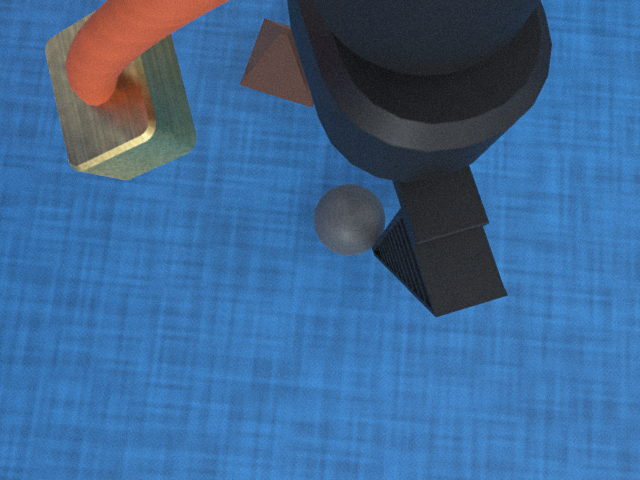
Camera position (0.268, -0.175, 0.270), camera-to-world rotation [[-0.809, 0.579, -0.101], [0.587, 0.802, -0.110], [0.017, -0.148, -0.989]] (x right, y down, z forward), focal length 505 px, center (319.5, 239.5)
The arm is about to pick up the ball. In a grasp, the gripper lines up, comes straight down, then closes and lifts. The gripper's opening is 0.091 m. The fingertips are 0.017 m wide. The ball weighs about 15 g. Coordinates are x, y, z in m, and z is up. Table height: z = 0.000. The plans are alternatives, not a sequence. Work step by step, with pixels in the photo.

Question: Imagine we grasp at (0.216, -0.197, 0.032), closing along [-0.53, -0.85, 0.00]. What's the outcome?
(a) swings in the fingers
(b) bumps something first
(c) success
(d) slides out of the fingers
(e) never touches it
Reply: Open fingertips: (363, 125) and (379, 309)
Their height above the table: 0.032 m
Way in: clear.
The fingers overlap it by 0.005 m from their tips.
They meet a corner or a slope.
That's too steep for friction to hold.
Answer: d

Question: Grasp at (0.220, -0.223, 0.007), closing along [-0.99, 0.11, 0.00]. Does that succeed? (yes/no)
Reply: Open fingertips: (256, 229) and (404, 149)
Their height above the table: 0.007 m
Way in: clear.
The fingers overlap it by 0.025 m from their tips.
They meet a corner or a slope.
That's too steep for friction to hold.
Answer: no

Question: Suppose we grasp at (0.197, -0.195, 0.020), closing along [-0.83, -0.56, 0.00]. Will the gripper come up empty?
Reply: Open fingertips: (371, 285) and (427, 120)
Their height above the table: 0.020 m
Way in: clear.
The fingers overlap it by 0.011 m from their tips.
They only catch its edge, so the first finger pushes it aside.
Answer: Yes
